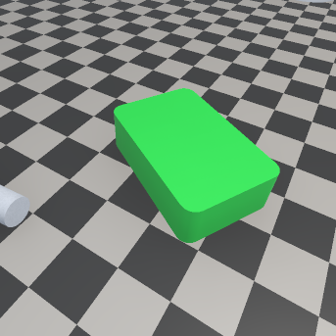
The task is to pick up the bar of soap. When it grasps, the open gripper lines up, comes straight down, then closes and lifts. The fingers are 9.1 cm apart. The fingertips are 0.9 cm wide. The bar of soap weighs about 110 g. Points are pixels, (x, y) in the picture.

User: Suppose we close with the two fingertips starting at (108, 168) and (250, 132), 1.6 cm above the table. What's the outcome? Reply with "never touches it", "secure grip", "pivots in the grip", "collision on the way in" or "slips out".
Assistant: secure grip
